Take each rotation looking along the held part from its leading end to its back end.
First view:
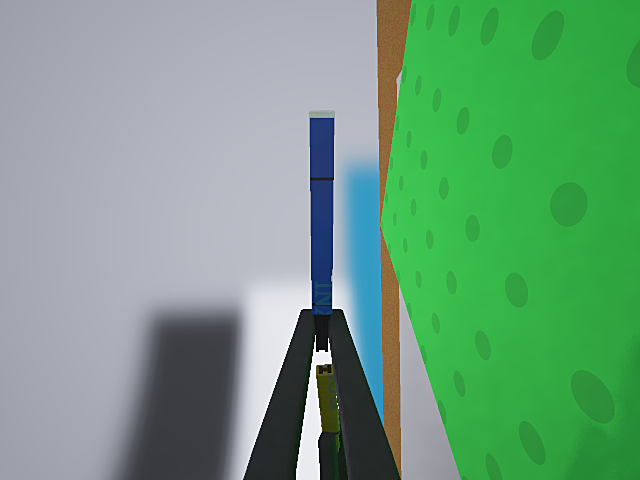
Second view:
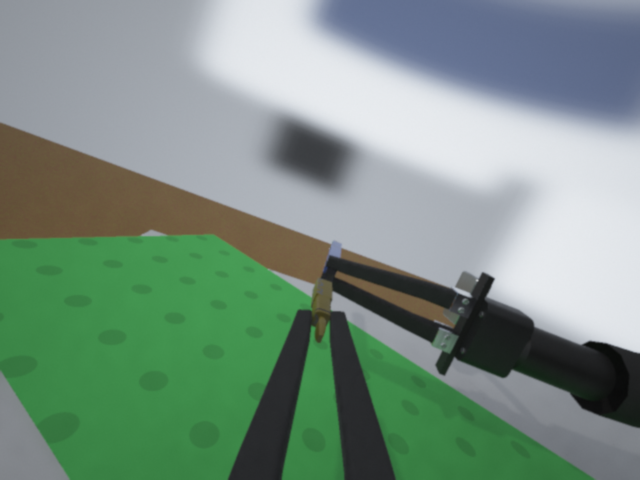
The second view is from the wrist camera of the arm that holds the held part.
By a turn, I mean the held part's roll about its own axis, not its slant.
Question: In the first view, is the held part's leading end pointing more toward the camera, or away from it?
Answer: toward

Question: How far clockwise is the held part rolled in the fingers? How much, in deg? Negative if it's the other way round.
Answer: -19

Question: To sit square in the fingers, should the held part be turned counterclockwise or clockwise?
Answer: clockwise
